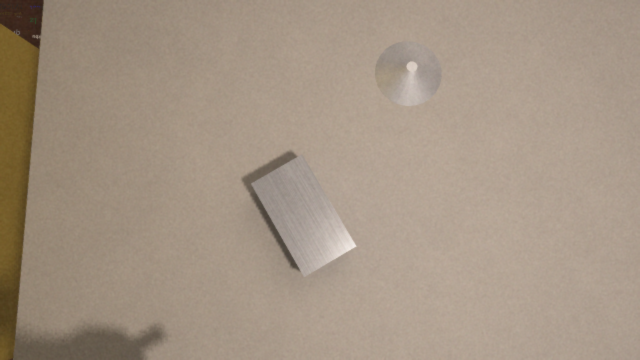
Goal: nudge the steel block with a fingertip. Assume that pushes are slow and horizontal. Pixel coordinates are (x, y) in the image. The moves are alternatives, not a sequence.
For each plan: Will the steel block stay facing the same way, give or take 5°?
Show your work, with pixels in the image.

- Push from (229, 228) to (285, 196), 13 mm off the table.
Center of mass: (303, 215)
Looking along the push, its line passes 27 mm left of the center of mass.
Pushing on the left turns it clockwise.
Answer: No

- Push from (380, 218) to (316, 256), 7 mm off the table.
Center of mass: (303, 215)
Looking along the push, its line passes 42 mm left of the center of mass.
Pushing on the left turns it clockwise.
Answer: No
